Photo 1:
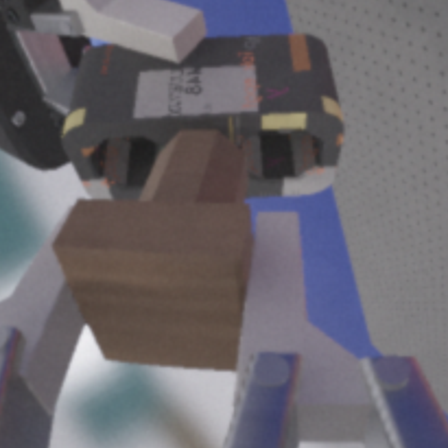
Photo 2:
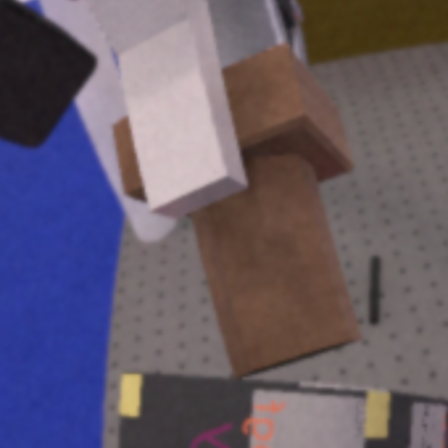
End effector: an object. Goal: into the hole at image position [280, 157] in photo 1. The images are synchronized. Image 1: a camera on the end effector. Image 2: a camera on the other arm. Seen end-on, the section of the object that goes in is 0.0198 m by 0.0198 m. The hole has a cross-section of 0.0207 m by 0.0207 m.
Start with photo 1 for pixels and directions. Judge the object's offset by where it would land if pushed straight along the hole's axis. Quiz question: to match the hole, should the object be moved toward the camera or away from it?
Away from it
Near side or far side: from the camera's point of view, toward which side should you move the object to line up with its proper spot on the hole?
Far side
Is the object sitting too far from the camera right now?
No
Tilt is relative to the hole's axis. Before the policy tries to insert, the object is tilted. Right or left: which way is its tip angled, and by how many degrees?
Right, 9.0 degrees
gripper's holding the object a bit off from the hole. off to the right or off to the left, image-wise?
to the left
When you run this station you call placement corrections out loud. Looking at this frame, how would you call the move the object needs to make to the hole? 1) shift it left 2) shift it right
2
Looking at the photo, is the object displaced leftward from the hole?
Yes
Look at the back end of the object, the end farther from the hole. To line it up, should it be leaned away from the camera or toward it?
Away
